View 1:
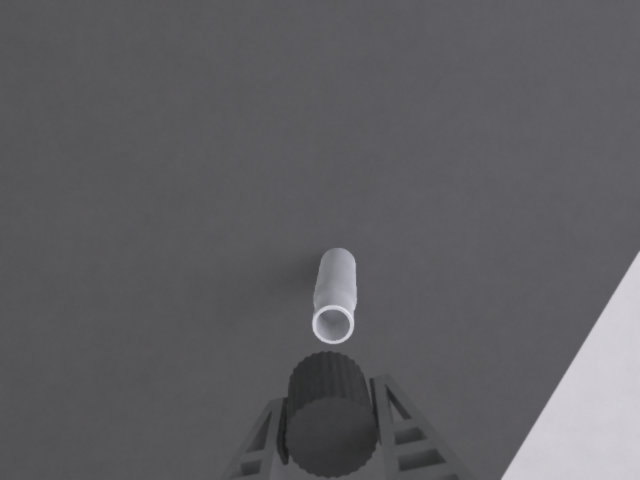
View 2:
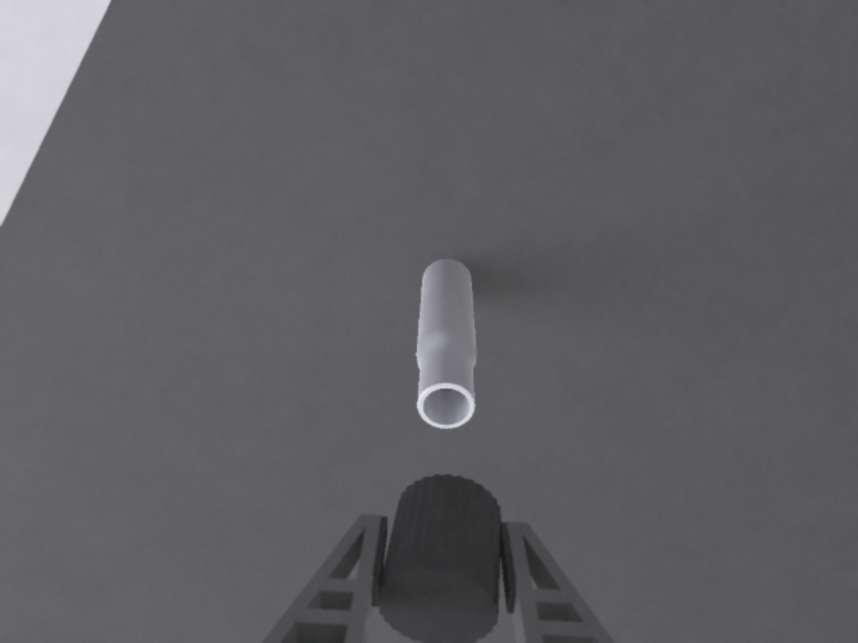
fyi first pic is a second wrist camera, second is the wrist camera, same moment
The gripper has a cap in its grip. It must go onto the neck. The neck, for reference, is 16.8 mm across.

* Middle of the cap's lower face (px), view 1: x=327, y=386
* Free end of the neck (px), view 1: x=332, y=325
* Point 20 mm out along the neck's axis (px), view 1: x=330, y=349
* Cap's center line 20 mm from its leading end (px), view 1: x=330, y=426
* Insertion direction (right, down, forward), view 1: [0.06, -0.25, 0.97]
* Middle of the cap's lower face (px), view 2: x=449, y=512
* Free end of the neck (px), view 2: x=446, y=407
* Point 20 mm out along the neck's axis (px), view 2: x=445, y=455
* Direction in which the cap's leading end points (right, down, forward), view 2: [0.13, -0.50, 0.86]
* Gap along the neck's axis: 40.7 mm
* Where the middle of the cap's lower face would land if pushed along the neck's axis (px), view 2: x=449, y=402
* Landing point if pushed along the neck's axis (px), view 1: x=332, y=329
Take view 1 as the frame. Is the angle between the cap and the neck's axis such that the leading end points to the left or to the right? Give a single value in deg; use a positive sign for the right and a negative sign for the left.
-6
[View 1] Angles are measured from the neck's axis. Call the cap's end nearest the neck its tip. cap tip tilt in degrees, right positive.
-6
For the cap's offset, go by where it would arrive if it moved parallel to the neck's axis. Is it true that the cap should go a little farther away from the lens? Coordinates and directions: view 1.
No
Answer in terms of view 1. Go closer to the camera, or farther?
Closer.
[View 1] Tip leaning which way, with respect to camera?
Away from the camera.
